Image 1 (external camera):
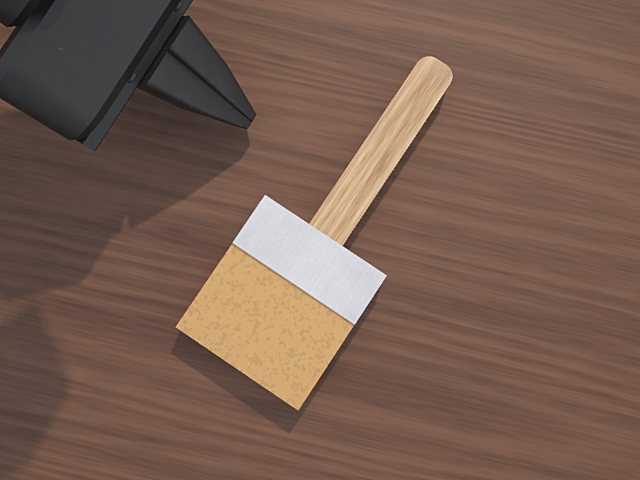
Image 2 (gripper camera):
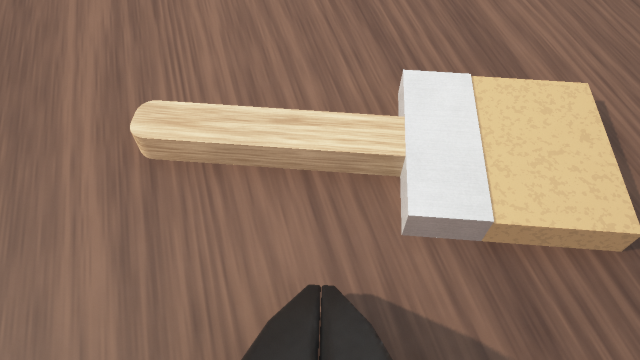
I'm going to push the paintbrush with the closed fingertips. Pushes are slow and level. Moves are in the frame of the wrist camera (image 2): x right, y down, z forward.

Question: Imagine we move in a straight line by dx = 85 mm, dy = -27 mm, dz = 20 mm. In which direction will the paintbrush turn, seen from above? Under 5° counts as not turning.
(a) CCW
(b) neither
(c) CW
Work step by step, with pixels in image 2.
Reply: The push goes from [320, 299] to [579, 203].
In image 2, it goes mostly right.
The center of mass is at [425, 147].
The push's line passes below the center of mass.
Pushing right, below the center of mass, turns it counterclockwise.
Answer: a
